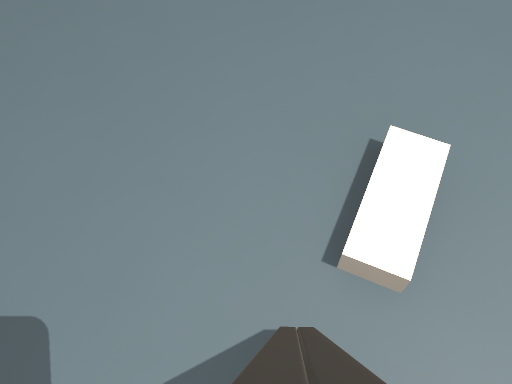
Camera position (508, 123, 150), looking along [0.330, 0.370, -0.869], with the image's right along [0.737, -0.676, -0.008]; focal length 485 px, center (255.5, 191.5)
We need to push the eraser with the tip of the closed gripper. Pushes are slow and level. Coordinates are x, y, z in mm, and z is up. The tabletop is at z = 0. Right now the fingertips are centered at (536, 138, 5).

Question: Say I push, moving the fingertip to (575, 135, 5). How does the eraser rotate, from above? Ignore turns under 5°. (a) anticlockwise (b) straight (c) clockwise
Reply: a

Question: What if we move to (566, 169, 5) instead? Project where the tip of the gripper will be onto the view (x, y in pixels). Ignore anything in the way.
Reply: (292, 215)

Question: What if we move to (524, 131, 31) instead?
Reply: (285, 382)
